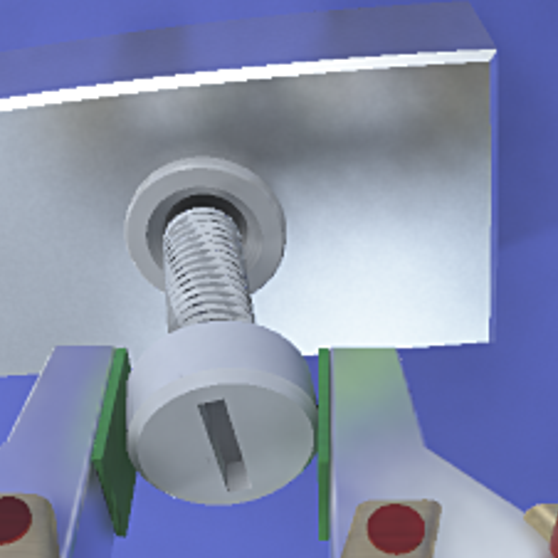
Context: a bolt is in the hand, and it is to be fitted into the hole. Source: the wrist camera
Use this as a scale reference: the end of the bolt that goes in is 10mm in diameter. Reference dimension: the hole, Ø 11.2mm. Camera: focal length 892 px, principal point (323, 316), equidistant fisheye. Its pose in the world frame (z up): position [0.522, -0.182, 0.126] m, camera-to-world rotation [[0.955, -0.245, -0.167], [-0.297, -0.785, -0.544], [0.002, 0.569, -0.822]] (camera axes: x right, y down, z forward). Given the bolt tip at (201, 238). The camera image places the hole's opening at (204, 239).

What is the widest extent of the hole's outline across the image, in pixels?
86 px
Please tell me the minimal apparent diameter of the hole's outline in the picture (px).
74 px
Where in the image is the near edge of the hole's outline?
(212, 202)
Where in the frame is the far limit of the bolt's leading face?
(194, 269)
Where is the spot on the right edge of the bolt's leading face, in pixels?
(238, 243)
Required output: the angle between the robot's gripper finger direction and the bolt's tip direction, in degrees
10 degrees
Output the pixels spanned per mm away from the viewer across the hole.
6.7
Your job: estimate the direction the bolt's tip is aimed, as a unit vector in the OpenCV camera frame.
[-0.17, -0.62, 0.76]
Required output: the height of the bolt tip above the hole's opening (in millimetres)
2.1 mm
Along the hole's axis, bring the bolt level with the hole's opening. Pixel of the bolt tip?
(203, 230)
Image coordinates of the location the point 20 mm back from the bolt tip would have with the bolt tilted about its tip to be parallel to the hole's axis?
(181, 331)
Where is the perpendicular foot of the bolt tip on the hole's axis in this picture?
(202, 247)
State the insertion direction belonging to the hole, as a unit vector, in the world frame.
[0.00, 0.00, -1.00]
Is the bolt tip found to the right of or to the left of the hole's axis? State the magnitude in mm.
left, 0.3 mm
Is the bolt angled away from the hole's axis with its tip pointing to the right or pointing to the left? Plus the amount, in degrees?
left, 10 degrees
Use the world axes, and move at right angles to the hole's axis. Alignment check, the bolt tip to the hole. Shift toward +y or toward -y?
-y
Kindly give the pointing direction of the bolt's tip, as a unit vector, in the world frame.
[-0.14, 0.12, -0.98]
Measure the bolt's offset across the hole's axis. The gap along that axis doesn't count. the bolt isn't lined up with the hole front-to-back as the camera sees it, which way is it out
forward, toward the camera
